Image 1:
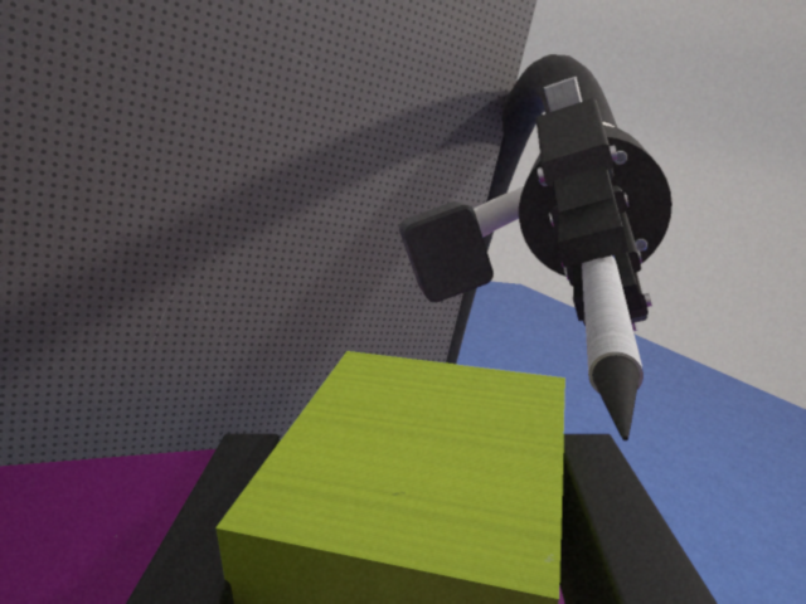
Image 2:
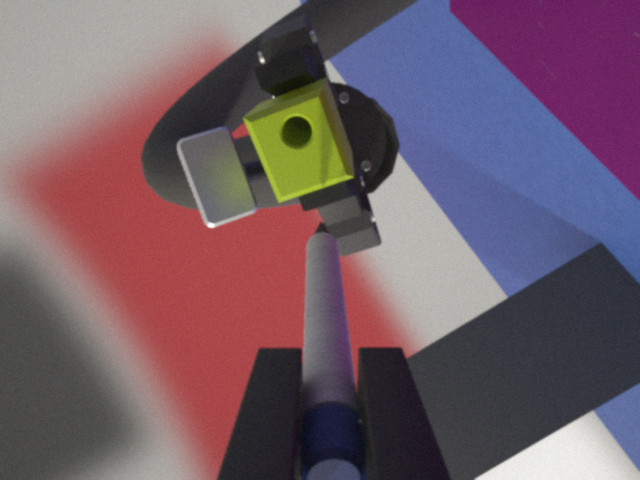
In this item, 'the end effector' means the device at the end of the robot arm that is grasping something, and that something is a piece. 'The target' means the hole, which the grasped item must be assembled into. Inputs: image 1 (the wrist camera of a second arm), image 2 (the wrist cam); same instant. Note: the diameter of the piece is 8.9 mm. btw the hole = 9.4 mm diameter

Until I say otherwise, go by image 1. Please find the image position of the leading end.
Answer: [625, 438]
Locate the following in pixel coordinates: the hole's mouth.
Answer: [416, 438]
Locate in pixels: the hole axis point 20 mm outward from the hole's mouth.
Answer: [442, 372]
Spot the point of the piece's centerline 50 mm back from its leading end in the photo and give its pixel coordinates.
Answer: [606, 314]
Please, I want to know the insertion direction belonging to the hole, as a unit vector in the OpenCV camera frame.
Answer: [-0.26, 0.38, -0.89]
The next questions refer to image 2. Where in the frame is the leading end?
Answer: [321, 222]
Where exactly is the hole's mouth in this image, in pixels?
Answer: [296, 131]
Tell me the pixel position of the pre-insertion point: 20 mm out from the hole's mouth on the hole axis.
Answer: [290, 145]
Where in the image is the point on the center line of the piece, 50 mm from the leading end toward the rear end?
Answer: [324, 299]
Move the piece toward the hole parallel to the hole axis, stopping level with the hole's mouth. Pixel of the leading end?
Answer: [321, 218]
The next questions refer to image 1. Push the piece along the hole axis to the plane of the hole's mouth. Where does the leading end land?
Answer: [627, 455]
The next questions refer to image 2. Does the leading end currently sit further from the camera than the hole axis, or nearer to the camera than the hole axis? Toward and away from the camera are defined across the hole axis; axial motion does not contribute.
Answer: further
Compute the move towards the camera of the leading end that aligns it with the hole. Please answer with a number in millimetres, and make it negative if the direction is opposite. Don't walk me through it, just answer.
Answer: 25.8
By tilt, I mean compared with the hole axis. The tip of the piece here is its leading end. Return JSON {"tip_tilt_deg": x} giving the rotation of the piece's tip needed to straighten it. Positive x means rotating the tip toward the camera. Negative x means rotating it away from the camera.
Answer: {"tip_tilt_deg": 2}
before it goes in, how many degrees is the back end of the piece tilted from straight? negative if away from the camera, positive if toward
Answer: +2°
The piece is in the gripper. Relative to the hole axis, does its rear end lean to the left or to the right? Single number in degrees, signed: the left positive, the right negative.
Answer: -3
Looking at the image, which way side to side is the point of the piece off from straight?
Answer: Left
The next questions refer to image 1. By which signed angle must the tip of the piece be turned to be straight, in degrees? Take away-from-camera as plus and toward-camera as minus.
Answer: +4°
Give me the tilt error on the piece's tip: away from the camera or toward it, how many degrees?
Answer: Toward the camera, 4°
